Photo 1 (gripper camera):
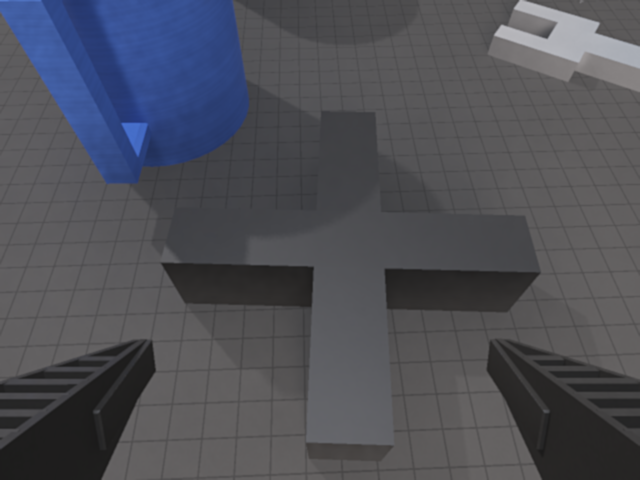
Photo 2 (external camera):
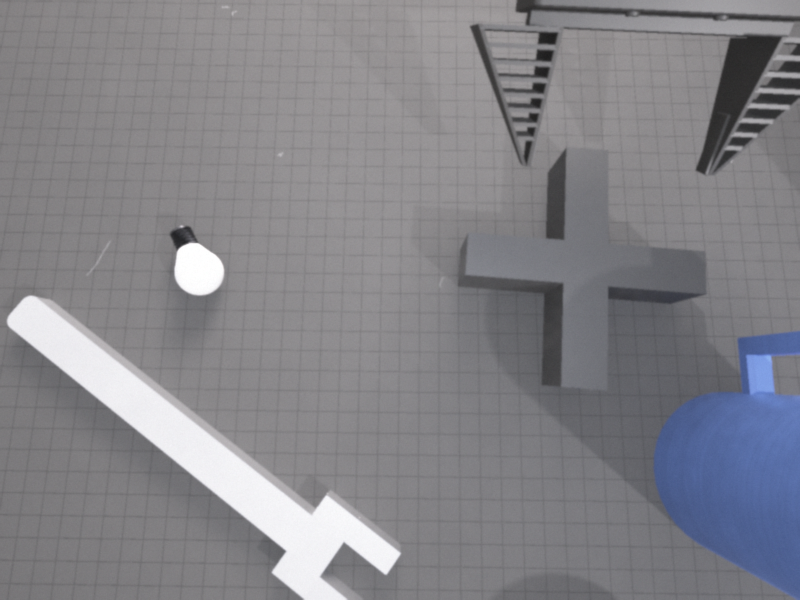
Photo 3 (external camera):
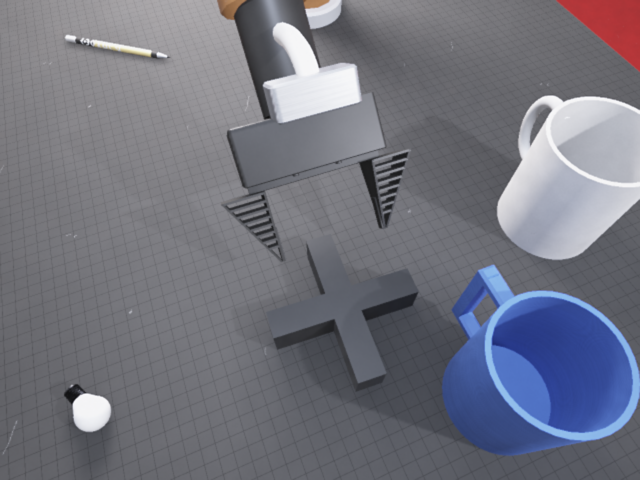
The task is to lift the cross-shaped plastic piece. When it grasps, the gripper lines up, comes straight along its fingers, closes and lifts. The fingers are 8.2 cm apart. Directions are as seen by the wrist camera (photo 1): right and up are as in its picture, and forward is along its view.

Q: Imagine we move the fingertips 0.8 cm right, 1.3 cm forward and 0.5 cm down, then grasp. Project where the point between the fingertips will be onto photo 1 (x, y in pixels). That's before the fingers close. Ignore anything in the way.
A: (349, 361)

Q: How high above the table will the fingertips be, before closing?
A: 3.0 cm

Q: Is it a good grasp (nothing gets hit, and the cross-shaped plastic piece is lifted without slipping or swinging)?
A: Yes

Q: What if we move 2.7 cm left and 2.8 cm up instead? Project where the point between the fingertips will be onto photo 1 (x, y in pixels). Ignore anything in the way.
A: (210, 241)

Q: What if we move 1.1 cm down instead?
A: (321, 401)

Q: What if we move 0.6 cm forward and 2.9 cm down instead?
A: (321, 462)

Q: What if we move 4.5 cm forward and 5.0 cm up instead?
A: (320, 177)

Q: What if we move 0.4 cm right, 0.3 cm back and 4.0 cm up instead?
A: (339, 189)

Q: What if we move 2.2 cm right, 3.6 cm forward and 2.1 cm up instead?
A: (387, 262)

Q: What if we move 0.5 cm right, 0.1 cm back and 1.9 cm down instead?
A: (340, 434)

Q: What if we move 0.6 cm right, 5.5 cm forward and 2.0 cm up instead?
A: (337, 261)
